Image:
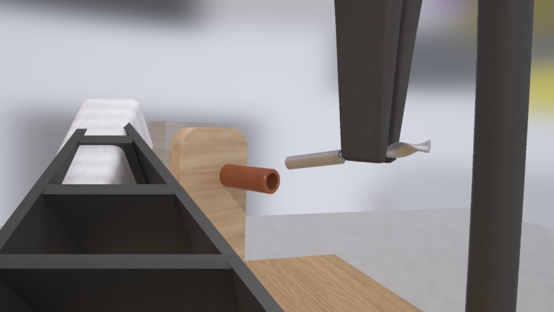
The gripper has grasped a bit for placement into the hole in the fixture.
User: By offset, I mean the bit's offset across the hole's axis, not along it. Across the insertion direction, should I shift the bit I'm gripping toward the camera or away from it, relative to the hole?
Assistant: I should shift it toward the camera.

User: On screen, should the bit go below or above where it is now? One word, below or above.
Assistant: below

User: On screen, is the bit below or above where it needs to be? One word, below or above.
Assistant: above

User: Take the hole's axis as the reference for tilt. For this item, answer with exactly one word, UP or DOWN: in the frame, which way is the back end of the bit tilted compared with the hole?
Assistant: UP

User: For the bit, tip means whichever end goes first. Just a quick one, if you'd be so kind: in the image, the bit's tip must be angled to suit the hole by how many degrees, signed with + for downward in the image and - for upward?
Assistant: -9.8°

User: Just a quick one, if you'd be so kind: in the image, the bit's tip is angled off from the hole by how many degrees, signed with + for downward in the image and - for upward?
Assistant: +9.8°
